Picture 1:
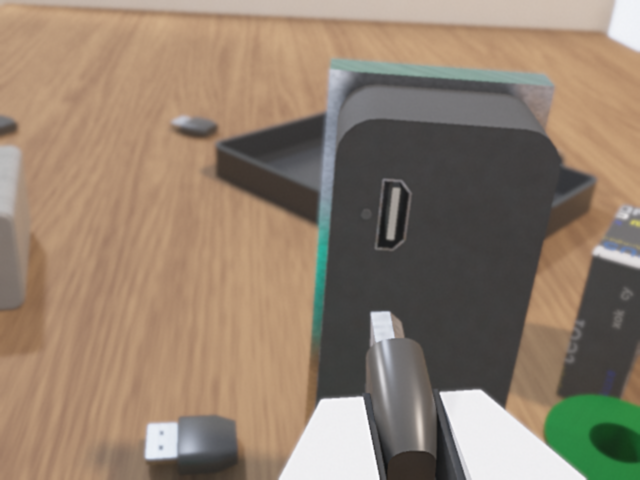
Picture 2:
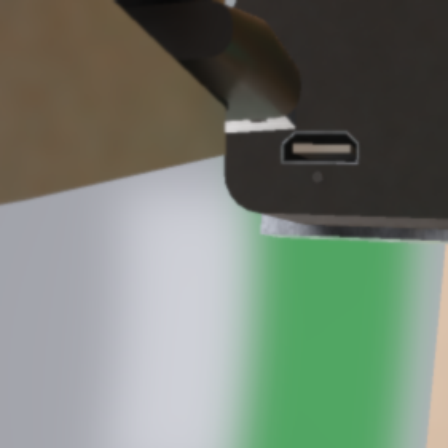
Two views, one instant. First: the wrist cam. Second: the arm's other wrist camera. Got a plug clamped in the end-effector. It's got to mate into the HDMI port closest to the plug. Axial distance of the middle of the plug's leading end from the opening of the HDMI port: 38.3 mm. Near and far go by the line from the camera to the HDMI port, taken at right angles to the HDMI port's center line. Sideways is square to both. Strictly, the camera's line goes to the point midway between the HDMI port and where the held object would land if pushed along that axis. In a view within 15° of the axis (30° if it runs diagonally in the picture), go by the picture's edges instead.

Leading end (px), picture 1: (385, 345)
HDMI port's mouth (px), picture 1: (393, 215)
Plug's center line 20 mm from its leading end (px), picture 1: (403, 450)
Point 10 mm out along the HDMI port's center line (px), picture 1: (396, 239)
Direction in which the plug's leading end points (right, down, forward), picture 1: [-0.05, -0.57, 0.82]
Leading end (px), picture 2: (246, 115)
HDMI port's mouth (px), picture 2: (319, 147)
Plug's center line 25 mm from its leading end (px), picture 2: (167, 38)
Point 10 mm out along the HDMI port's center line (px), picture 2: (299, 136)
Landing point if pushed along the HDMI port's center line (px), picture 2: (339, 163)
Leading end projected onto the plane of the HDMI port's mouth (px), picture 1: (377, 233)

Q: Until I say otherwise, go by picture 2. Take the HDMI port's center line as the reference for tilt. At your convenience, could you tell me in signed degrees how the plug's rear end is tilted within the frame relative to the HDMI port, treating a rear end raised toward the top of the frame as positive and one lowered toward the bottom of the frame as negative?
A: +8°

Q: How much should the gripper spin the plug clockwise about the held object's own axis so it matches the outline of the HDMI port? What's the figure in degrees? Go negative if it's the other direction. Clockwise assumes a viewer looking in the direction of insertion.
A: 5

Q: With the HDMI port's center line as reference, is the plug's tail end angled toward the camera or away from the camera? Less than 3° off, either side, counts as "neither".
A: Toward

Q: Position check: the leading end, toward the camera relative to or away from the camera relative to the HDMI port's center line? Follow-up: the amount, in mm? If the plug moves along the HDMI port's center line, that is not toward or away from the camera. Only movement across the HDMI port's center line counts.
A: Toward, 5 mm

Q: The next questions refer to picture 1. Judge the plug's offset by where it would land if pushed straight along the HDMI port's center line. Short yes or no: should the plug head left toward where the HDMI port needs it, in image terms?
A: No

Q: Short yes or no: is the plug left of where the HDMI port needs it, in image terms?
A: Yes
